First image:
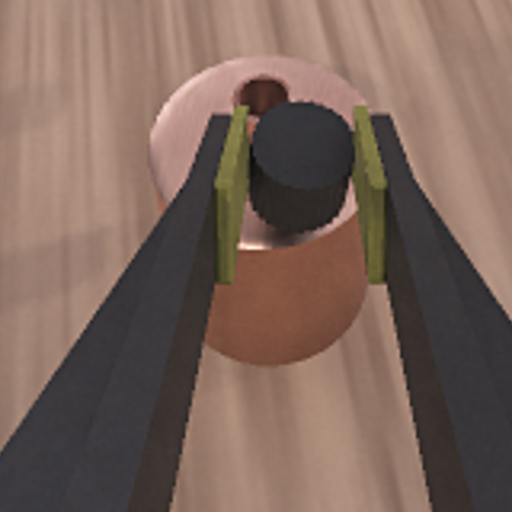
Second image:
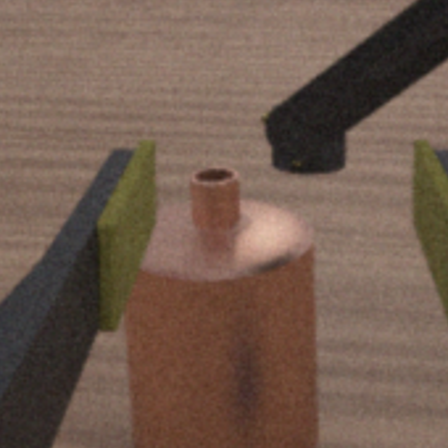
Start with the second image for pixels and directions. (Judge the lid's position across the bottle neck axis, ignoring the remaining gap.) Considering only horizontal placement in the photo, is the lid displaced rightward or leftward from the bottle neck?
It's displaced rightward.
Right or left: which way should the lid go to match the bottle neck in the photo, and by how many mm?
Left, 21.2 mm
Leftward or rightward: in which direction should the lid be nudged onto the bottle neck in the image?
Leftward
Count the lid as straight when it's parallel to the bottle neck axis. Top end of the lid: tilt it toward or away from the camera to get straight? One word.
toward
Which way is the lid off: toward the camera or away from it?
Toward the camera, 2.5 mm.
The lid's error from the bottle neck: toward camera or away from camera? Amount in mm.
Toward camera, 2.5 mm.
